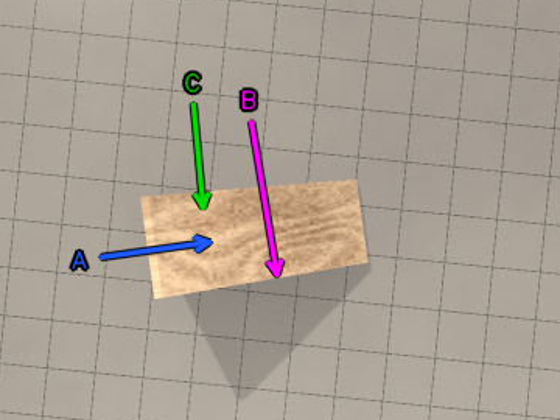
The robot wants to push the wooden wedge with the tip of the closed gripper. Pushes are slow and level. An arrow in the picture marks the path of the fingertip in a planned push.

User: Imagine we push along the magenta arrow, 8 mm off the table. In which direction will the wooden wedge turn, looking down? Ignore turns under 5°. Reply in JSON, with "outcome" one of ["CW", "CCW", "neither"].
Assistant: {"outcome": "CW"}
